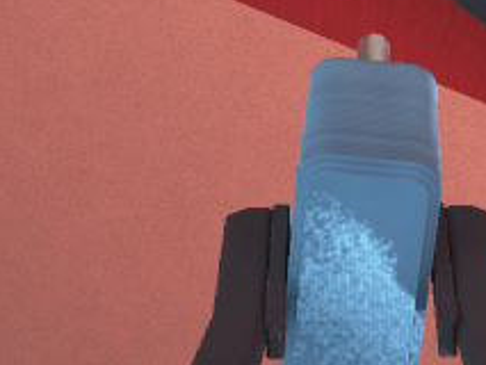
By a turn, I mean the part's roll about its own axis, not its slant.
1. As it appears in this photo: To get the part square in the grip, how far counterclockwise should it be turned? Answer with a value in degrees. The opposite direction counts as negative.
6
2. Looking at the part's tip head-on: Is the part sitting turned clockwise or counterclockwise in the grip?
counterclockwise
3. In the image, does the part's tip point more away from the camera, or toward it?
away
